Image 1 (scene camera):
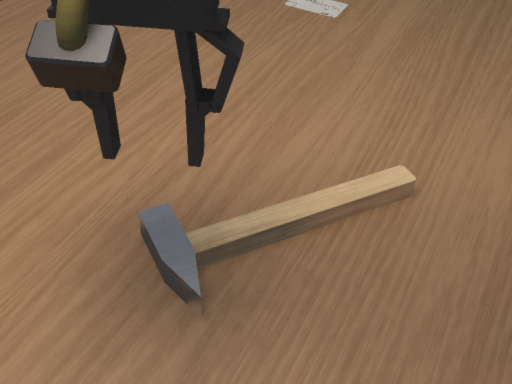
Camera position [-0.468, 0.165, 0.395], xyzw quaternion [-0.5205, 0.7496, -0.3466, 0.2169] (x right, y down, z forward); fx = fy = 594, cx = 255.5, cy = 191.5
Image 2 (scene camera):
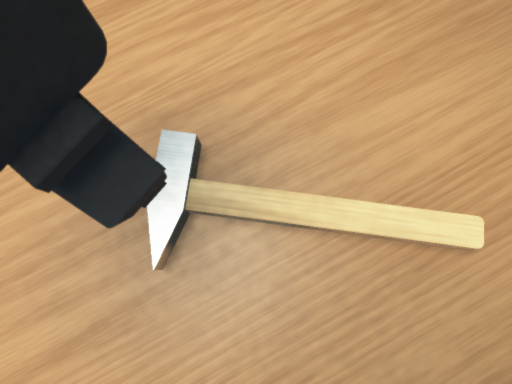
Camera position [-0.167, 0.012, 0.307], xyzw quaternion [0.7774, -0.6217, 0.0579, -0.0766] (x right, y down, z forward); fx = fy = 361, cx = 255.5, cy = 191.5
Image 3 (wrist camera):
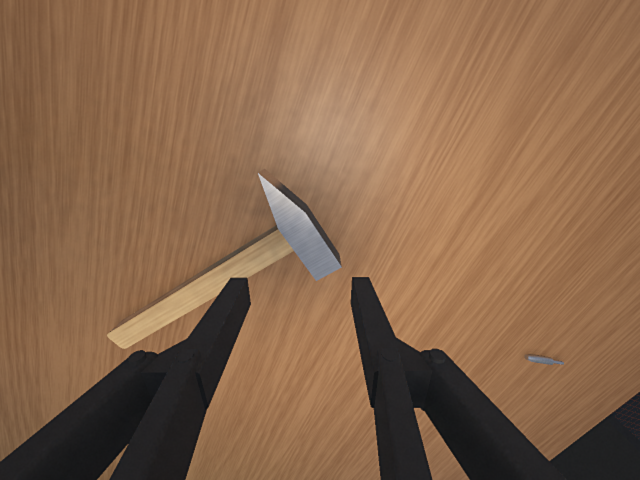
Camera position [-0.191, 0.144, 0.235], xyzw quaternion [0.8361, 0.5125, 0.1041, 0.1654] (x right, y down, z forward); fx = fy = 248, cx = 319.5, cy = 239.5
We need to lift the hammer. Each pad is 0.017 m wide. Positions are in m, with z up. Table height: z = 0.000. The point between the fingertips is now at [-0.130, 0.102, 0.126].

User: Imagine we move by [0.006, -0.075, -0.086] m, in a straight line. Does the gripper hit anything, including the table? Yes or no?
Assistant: No

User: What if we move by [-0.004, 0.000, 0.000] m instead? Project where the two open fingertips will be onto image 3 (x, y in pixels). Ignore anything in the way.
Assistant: [244, 285] and [347, 284]

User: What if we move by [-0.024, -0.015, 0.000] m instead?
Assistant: [196, 266] and [303, 266]

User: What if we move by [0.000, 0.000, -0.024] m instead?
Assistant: [259, 269] and [346, 268]

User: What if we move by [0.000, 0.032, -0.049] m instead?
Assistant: [307, 232] and [385, 232]

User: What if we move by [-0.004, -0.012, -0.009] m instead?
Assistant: [230, 285] and [325, 284]

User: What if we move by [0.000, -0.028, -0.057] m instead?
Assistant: [237, 262] and [308, 261]

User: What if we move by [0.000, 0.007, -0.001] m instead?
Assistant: [261, 284] and [363, 284]

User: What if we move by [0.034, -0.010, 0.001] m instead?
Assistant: [266, 344] and [359, 343]
